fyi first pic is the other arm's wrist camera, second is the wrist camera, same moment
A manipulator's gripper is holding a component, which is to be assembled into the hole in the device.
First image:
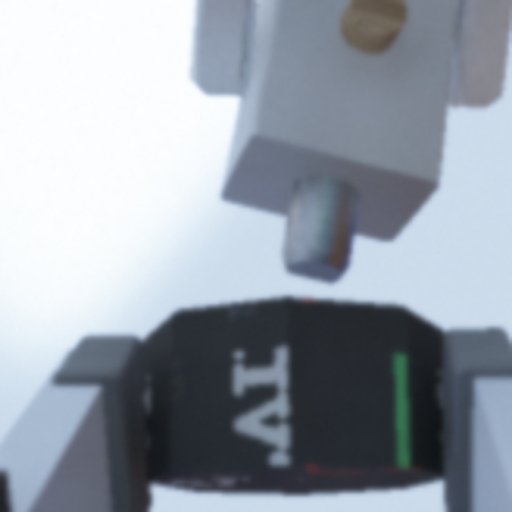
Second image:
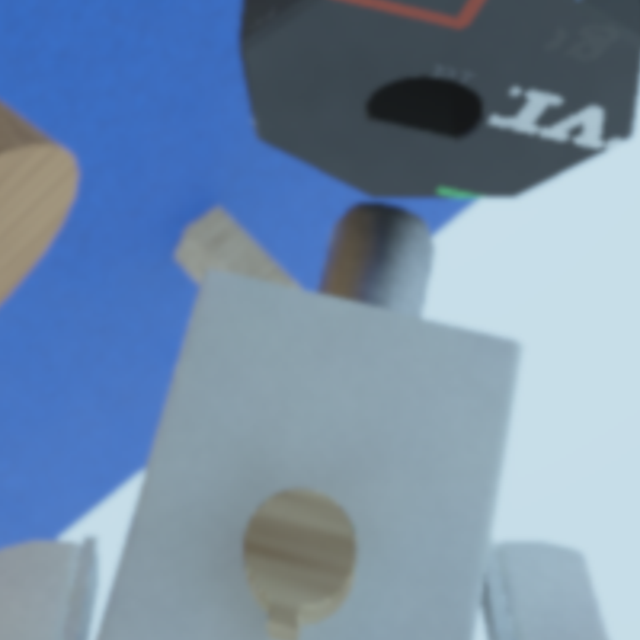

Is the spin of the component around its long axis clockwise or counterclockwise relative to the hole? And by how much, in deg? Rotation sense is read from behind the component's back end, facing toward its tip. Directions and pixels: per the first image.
17 deg counterclockwise
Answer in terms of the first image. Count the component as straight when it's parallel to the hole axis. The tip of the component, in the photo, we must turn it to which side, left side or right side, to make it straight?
right
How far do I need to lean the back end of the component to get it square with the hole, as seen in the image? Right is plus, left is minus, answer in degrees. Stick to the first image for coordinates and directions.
-9°
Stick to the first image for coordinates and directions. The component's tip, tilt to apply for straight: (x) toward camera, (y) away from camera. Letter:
y
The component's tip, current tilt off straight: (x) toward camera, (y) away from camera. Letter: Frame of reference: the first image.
x
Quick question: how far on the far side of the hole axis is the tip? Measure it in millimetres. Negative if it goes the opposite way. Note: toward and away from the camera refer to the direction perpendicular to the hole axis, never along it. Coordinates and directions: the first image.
+4.8
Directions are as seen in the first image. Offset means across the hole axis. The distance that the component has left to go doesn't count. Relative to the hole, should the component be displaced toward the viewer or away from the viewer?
Toward the viewer
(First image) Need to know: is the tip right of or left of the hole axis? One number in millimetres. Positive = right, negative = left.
+2.0
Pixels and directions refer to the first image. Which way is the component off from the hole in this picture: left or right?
right
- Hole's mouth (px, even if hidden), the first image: (299,335)
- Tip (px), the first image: (313,273)
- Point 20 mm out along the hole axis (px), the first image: (298,191)
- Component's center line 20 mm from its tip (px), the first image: (332,147)
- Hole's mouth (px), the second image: (424,111)
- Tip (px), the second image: (387,221)
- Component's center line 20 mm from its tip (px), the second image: (339,430)
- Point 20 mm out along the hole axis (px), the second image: (425,302)
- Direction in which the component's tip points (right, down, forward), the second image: [0.24, -0.80, 0.55]
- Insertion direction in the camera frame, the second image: [0.06, -0.75, 0.66]
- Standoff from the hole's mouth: 9.7 mm
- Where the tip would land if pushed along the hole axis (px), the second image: (389,134)
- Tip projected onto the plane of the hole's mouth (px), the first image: (314,342)
